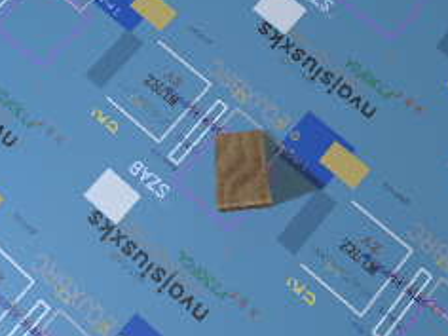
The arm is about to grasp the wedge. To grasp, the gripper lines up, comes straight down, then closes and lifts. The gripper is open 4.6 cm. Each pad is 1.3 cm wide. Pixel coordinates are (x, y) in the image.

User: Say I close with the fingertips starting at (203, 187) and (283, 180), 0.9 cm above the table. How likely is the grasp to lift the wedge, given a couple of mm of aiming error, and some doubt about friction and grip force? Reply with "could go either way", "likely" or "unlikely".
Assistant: likely
